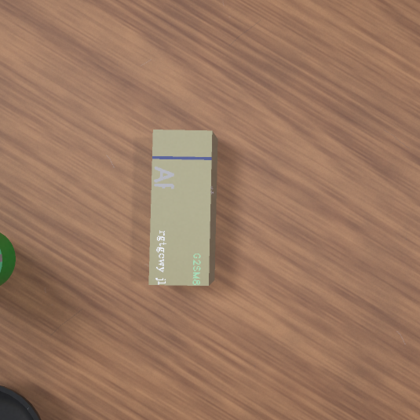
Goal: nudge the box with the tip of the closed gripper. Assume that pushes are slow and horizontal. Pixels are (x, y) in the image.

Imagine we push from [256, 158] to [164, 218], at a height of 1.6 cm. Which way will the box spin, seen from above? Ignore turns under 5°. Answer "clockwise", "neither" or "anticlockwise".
anticlockwise
